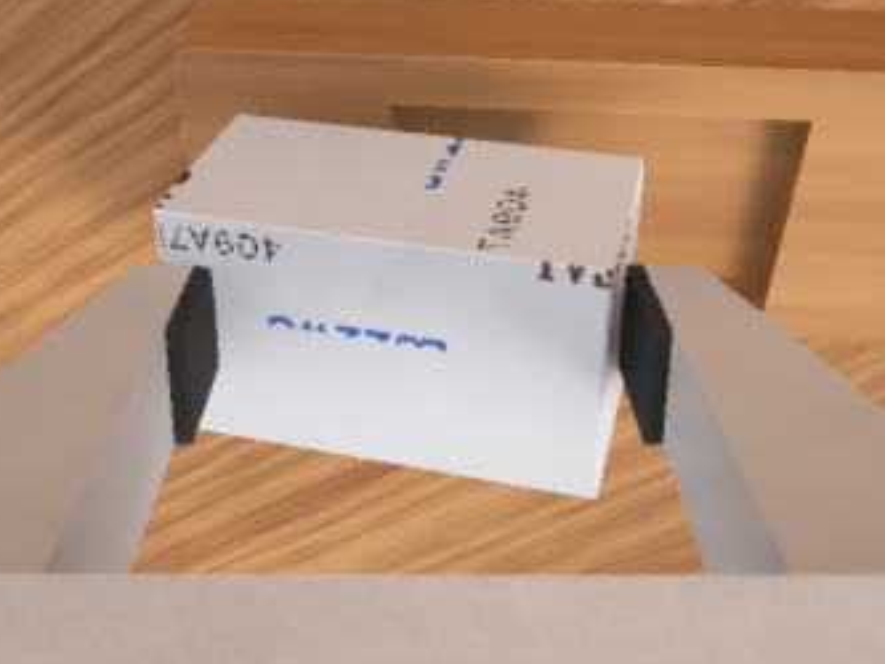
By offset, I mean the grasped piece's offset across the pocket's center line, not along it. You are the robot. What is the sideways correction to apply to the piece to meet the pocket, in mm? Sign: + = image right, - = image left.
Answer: +20 mm
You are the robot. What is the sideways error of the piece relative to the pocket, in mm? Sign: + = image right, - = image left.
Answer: -20 mm
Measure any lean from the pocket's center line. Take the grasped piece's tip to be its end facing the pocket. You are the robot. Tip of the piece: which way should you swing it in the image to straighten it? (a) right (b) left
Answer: b
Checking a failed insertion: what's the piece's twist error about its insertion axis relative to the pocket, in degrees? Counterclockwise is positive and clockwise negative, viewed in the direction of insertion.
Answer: 2.6°
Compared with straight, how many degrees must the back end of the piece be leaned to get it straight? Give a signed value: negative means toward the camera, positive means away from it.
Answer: +8.8°
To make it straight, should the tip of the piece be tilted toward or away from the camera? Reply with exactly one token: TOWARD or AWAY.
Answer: TOWARD
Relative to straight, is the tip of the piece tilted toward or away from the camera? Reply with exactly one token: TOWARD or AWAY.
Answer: AWAY
